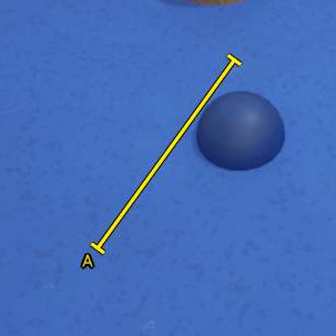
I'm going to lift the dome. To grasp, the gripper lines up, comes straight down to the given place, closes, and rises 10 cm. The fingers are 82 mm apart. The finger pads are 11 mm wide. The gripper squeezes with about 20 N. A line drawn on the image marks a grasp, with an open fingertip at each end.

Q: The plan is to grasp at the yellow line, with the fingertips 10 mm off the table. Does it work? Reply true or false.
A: false
